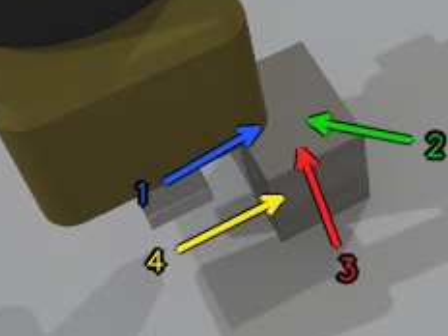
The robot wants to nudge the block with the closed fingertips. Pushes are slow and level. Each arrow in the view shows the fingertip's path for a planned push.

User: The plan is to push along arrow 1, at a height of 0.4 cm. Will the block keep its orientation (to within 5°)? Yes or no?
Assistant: No

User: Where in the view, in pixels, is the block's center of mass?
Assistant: (291, 141)

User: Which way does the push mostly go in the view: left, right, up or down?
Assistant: right

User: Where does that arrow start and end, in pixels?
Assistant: From (166, 181) to (256, 129)
